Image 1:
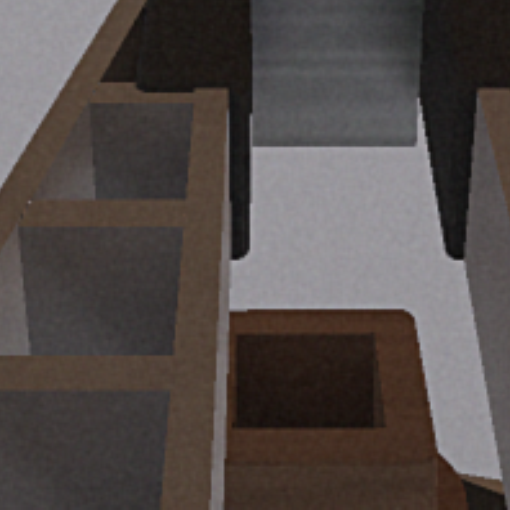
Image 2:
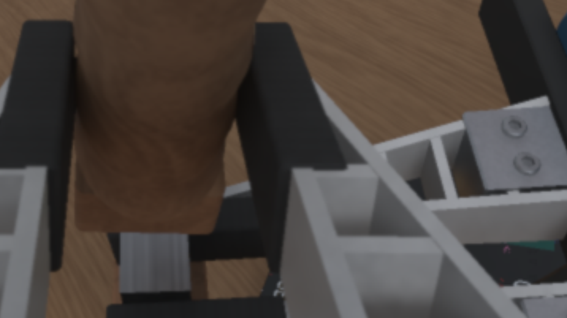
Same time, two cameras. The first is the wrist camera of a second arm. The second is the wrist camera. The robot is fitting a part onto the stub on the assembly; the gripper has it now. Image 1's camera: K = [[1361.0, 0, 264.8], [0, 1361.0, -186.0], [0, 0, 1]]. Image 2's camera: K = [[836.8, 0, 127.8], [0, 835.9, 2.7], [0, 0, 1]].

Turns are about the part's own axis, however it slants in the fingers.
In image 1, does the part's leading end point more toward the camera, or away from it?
toward
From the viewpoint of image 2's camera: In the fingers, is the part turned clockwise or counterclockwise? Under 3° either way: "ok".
ok
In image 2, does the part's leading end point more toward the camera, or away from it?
away
